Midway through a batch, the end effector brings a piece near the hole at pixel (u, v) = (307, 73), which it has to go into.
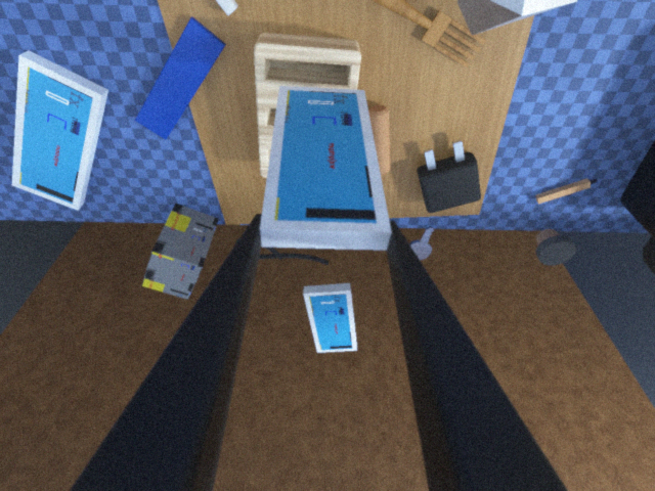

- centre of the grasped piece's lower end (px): (321, 96)
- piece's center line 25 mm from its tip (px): (322, 117)
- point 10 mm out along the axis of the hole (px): (306, 78)
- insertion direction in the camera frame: [0.01, -0.67, 0.74]
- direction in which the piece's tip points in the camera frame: [-0.02, -0.73, 0.68]
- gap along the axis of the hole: 17.9 mm
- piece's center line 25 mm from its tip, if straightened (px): (321, 113)
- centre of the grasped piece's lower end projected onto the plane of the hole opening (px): (322, 85)
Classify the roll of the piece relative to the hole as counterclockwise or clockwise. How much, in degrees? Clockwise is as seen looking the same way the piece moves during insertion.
1° counterclockwise
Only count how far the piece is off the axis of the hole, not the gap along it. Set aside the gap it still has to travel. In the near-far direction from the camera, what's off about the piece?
It's too far from the camera.
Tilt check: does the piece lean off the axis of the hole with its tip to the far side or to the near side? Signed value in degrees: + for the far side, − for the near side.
-5
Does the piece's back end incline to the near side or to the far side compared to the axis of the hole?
far side
